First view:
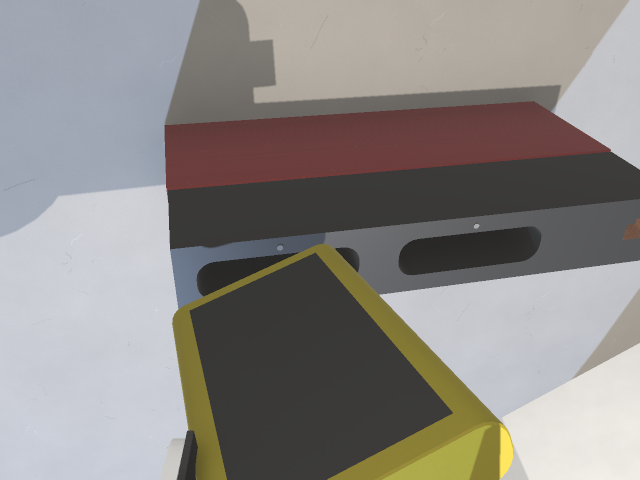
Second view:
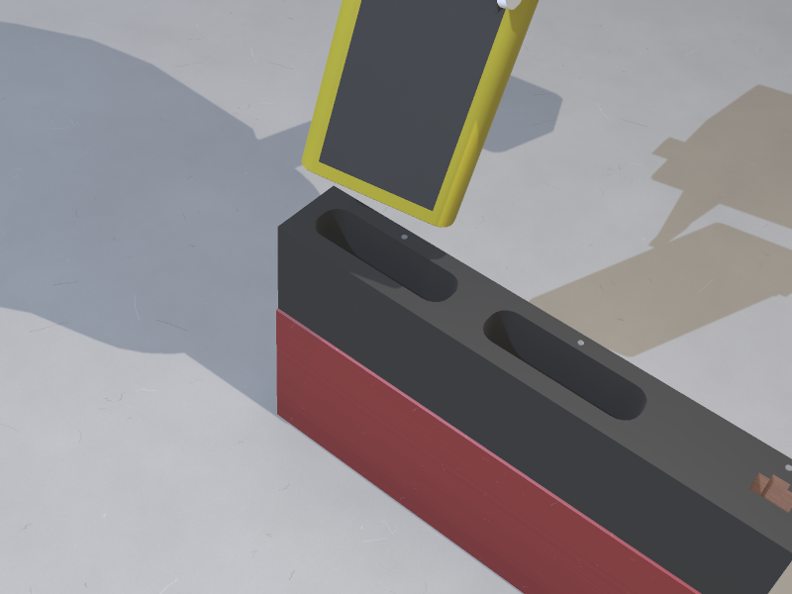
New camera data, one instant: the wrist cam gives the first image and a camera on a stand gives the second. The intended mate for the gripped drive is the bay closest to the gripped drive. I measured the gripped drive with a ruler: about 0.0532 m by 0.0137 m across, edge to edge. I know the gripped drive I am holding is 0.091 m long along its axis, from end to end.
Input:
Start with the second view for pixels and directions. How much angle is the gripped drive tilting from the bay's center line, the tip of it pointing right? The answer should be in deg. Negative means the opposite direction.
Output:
-11
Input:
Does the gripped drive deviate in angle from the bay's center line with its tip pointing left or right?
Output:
Left
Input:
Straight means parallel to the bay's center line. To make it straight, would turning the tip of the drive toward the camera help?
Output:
No
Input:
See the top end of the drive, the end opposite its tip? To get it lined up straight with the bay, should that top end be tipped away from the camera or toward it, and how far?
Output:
Toward the camera, 8 degrees.
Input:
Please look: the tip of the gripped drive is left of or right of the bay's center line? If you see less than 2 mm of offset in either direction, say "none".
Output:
Left
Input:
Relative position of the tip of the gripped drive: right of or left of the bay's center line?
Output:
Left
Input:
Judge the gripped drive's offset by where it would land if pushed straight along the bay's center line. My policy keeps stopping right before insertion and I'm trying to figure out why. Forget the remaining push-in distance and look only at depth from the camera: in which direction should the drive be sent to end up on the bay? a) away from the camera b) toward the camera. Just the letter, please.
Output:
b
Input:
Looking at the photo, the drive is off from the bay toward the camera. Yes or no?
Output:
No
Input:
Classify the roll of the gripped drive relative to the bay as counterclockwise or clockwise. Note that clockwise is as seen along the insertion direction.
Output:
Counterclockwise
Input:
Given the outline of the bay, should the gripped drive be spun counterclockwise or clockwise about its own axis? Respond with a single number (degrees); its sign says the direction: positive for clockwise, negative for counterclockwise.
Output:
17
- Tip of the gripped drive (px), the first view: [258, 293]
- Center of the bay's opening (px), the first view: [280, 273]
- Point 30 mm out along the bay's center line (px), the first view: [298, 332]
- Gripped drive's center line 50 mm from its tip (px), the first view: [303, 383]
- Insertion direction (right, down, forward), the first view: [-0.23, -0.52, 0.82]
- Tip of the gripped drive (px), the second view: [378, 189]
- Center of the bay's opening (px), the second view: [385, 253]
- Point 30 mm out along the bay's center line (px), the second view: [391, 184]
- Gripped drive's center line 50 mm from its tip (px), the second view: [422, 50]
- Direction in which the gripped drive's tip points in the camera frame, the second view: [-0.27, 0.75, 0.61]
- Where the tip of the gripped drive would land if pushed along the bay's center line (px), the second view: [374, 229]
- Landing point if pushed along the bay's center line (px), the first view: [250, 260]
